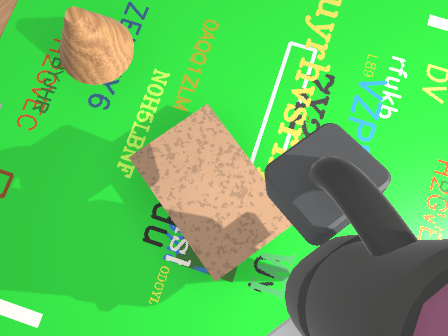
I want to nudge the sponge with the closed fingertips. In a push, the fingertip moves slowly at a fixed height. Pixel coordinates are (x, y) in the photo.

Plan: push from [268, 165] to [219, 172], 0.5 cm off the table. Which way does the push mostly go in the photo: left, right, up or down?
left

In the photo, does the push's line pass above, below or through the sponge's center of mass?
Above it

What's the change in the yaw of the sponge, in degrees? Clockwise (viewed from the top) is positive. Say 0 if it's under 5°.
-15
